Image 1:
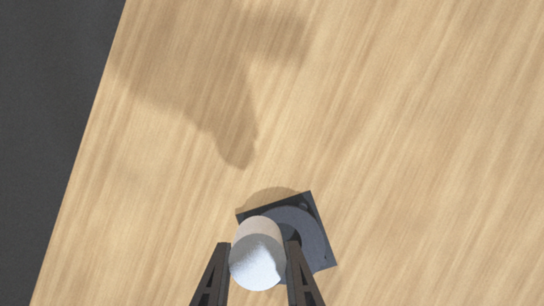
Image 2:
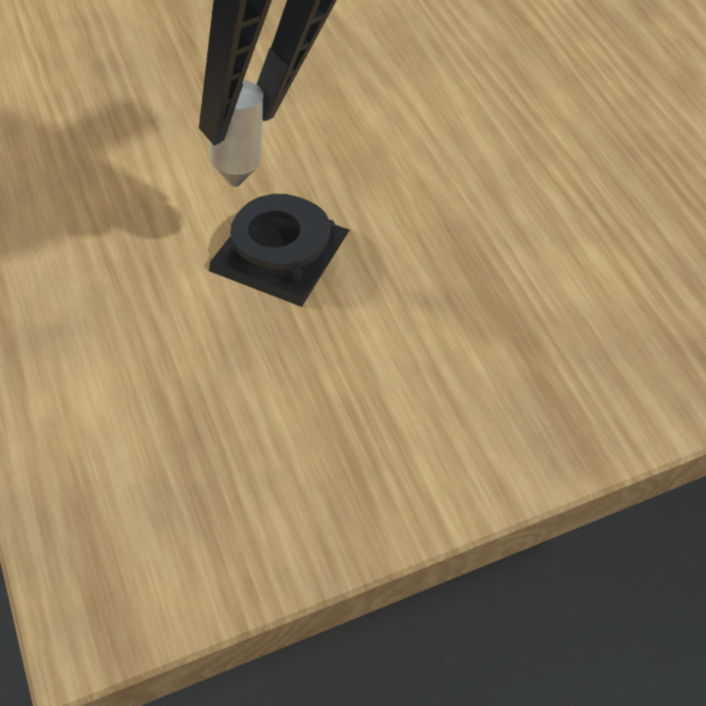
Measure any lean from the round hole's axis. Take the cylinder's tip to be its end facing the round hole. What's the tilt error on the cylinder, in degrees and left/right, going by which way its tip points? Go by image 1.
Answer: 6° left
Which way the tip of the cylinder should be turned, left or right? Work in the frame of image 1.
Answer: It should be turned to the right.
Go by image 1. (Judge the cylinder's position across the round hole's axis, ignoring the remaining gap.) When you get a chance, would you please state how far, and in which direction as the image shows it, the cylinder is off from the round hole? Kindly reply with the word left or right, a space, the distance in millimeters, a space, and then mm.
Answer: left 13.4 mm
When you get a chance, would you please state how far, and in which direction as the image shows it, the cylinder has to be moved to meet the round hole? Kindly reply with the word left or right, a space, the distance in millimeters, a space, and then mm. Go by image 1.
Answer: right 13.4 mm
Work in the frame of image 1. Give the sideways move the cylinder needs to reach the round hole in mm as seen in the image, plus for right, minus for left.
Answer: +13.4 mm
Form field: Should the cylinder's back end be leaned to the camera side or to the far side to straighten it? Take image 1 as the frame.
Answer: The back end should be leaned 2° to the far side.
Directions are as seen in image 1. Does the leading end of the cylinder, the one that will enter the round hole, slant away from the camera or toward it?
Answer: away
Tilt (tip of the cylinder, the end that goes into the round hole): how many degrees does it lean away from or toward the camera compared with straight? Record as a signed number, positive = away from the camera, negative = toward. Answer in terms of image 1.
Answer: 2°
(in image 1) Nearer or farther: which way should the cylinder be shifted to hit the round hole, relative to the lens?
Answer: Farther
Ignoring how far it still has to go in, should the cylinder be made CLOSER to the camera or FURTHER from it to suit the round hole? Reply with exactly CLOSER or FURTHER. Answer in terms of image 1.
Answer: FURTHER
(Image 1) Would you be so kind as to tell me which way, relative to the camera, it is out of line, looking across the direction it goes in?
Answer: Toward the camera
